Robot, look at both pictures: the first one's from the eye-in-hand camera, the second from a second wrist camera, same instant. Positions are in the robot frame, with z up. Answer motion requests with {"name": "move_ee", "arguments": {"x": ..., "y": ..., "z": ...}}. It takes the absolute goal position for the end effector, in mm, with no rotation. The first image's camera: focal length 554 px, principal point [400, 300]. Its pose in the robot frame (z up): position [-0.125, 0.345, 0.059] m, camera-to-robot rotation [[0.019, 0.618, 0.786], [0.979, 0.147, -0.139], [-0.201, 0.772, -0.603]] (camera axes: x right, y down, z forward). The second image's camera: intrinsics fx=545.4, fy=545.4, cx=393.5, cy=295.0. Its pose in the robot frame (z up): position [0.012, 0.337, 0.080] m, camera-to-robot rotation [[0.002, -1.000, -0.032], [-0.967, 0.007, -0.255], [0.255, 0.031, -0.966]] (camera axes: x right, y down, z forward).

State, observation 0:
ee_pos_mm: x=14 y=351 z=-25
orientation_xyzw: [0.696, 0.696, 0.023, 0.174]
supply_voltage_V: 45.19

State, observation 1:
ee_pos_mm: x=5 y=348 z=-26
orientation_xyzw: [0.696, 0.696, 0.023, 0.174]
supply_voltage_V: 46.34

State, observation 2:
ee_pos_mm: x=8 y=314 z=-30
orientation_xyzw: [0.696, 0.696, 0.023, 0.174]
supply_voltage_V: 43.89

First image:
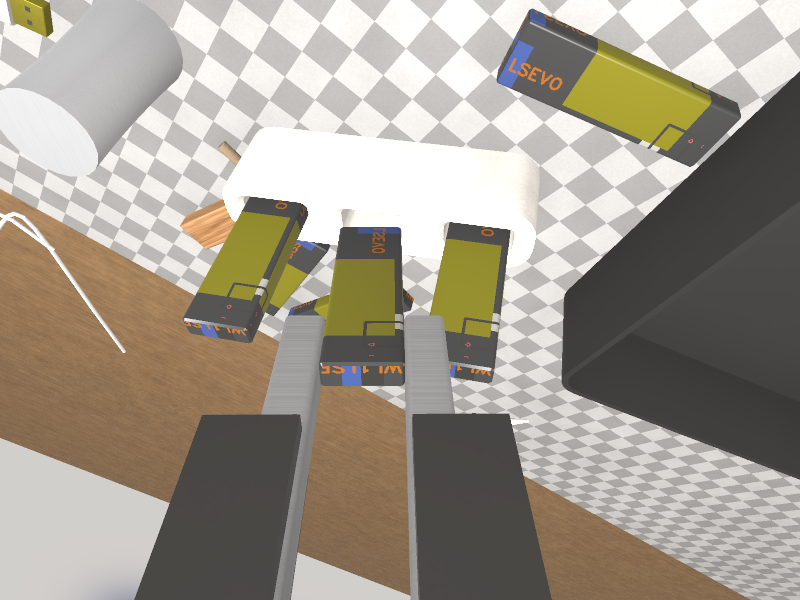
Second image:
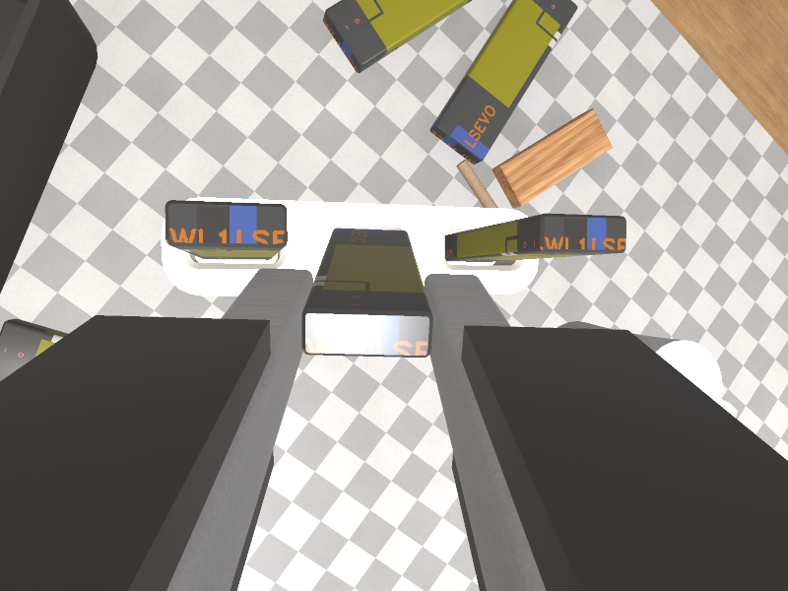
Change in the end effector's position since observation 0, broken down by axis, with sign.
x=-6 y=-37 z=-5
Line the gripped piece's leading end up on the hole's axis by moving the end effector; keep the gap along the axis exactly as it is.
{"name": "move_ee", "arguments": {"x": 8, "y": 314, "z": -30}}
